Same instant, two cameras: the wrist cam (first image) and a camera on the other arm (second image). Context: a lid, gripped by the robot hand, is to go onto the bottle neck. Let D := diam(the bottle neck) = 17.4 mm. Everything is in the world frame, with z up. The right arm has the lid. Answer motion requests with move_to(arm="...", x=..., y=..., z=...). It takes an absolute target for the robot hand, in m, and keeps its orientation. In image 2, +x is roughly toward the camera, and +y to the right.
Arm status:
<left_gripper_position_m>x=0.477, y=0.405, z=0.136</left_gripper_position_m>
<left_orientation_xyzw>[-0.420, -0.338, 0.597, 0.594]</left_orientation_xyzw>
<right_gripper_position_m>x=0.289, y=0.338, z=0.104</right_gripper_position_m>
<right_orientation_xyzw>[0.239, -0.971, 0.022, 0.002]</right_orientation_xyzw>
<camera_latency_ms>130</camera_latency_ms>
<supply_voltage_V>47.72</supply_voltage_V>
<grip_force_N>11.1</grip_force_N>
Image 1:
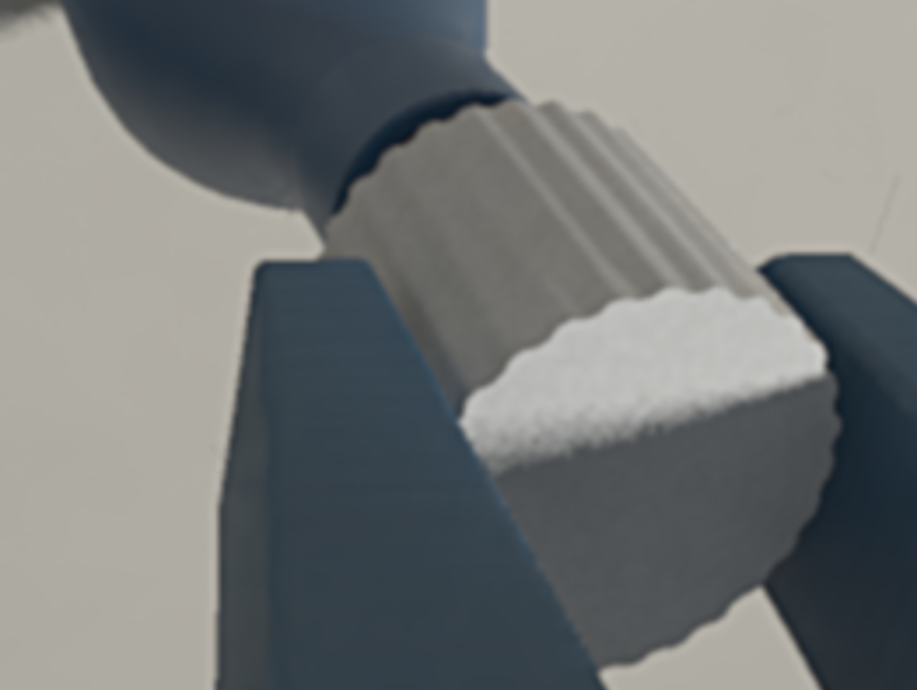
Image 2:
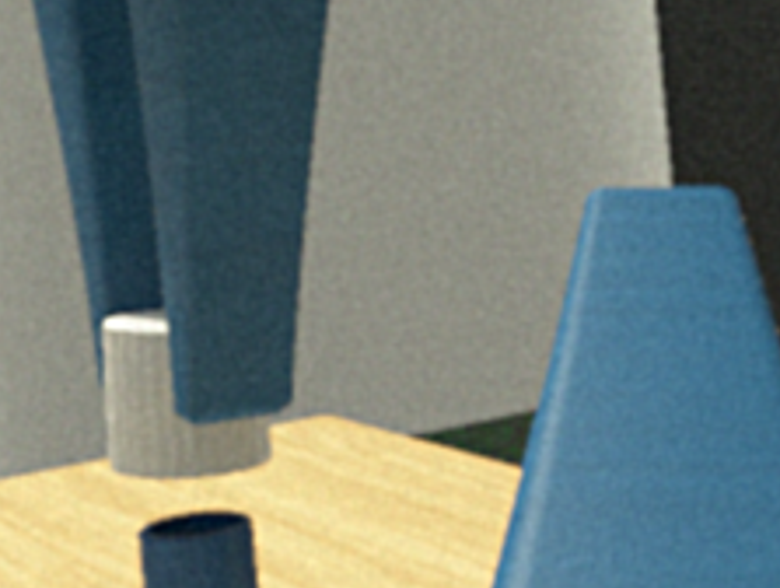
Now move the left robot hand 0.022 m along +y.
move_to(arm="left", x=0.477, y=0.427, z=0.136)
